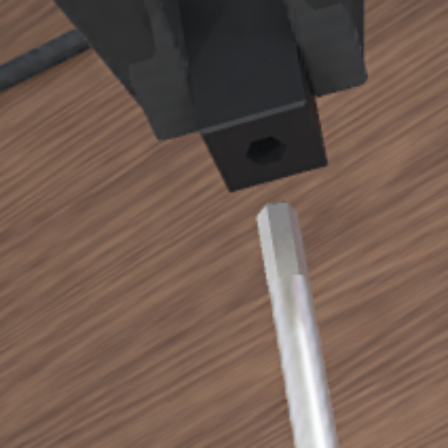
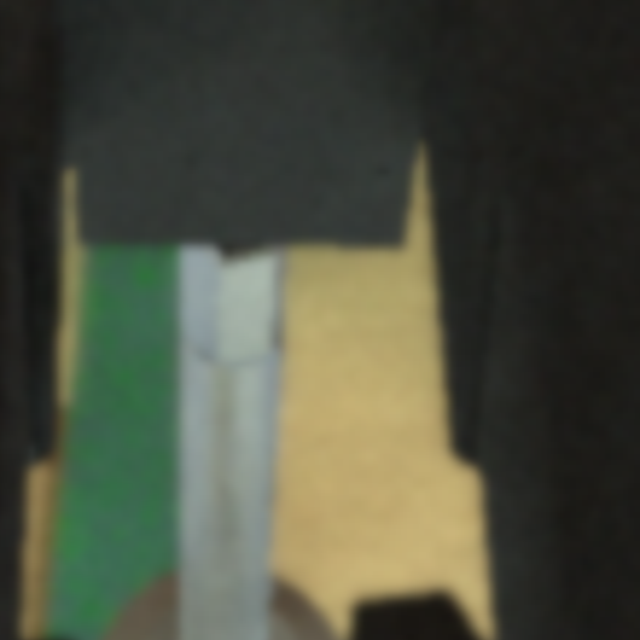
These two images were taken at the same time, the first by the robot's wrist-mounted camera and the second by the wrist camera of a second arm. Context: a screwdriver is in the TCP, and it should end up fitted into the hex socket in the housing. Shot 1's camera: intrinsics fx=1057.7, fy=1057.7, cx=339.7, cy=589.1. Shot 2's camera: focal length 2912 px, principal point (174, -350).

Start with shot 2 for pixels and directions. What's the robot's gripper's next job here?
Twist the screwdriver 13 degrees anticlockwise, as seen from its tail end. Then slide it straight in.

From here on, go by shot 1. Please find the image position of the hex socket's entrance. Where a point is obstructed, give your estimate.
(266, 151)

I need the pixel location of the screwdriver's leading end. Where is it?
(276, 212)

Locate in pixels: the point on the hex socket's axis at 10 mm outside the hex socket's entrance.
(278, 222)

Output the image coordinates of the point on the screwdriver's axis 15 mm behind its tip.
(295, 324)

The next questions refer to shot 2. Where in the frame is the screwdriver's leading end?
(236, 214)

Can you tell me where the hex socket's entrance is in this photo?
(239, 115)

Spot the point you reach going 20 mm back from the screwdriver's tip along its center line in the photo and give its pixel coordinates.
(230, 411)

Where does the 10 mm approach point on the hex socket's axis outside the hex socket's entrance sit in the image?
(235, 229)

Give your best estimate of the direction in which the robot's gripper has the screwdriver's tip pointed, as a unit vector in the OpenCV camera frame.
[0.00, -0.63, -0.78]

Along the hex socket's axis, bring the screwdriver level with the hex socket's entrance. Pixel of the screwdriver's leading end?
(239, 115)

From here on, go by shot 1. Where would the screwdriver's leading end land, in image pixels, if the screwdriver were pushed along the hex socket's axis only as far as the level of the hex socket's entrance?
(266, 151)
